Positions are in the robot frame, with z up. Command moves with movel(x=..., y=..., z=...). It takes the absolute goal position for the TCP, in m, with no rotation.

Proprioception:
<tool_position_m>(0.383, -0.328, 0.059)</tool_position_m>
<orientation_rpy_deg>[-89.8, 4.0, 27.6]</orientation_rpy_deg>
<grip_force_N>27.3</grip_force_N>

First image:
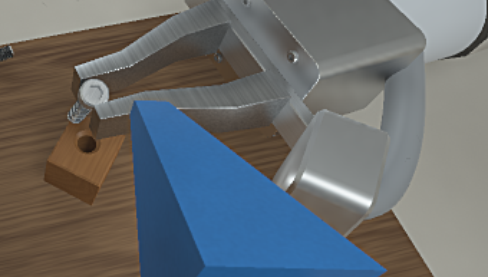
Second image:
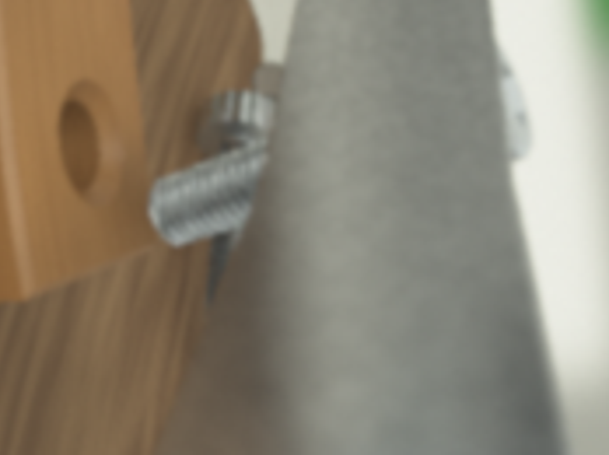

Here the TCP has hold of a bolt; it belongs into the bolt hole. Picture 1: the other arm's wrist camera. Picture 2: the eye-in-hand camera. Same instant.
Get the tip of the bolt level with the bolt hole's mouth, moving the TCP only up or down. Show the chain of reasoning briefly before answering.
Now at (0.383, -0.328, 0.059)
Move by (0.000, 0.000, -0.003)
x: 0.383 + 0.000 = 0.383
y: -0.328 + 0.000 = -0.328
z: 0.059 - 0.003 = 0.056
Answer: movel(x=0.383, y=-0.328, z=0.056)
